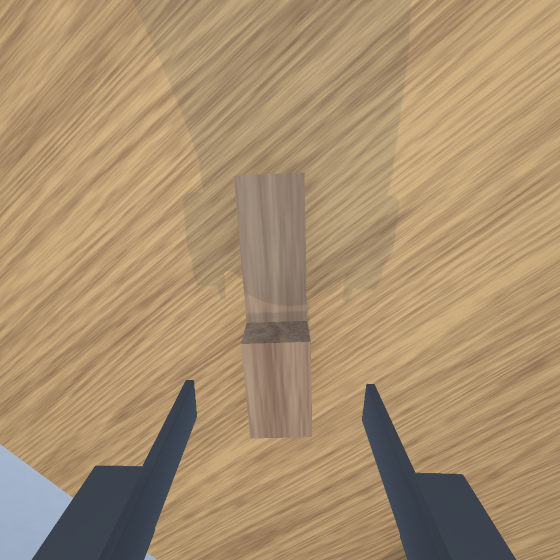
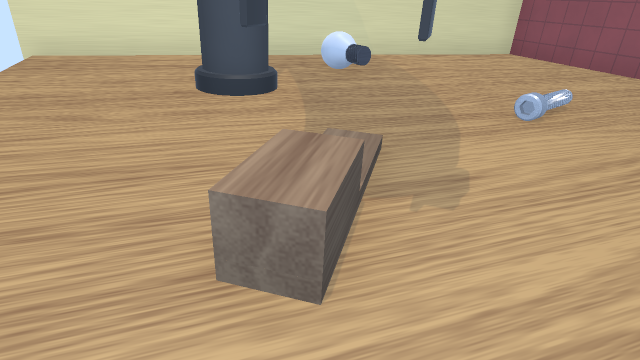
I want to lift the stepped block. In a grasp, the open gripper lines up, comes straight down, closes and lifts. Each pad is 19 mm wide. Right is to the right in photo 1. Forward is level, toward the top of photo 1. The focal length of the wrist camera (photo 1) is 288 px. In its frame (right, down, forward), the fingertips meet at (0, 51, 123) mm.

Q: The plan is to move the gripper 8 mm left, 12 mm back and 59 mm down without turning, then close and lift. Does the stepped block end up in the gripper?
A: Yes.

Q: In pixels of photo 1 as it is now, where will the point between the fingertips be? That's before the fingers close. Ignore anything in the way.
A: (267, 349)

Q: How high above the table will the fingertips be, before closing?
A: 24 mm
